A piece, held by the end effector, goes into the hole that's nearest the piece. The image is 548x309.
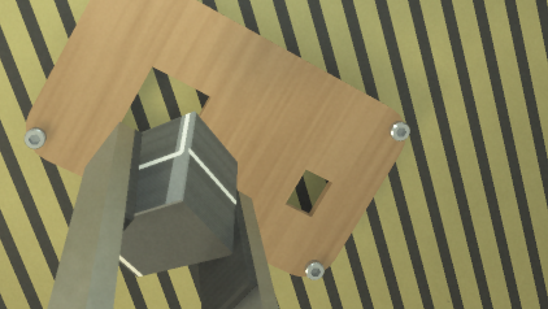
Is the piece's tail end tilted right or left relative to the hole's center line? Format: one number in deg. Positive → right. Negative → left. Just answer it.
-17.1
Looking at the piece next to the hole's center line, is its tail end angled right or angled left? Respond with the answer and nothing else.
Left
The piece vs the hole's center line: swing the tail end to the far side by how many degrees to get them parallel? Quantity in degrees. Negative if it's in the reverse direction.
-22.9
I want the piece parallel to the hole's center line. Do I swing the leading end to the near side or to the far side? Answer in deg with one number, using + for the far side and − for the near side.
22.9
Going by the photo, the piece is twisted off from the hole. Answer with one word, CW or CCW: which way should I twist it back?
CCW
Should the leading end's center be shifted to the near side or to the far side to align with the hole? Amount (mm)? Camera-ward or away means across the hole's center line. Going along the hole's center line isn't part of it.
Far side, 2 mm
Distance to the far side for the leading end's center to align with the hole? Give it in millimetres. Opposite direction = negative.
2
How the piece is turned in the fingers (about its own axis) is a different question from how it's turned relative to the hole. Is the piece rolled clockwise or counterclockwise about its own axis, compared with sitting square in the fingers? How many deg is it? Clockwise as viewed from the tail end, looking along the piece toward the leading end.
Clockwise, 20.9°
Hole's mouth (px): (160, 119)
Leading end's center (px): (174, 153)
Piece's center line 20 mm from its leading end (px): (160, 223)
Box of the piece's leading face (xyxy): [111, 110, 237, 189]
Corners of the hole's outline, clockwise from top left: (152, 66), (211, 97), (169, 170), (110, 141)
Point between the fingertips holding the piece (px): (169, 180)
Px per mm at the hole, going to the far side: 2.9
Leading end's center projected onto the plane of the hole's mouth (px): (165, 112)
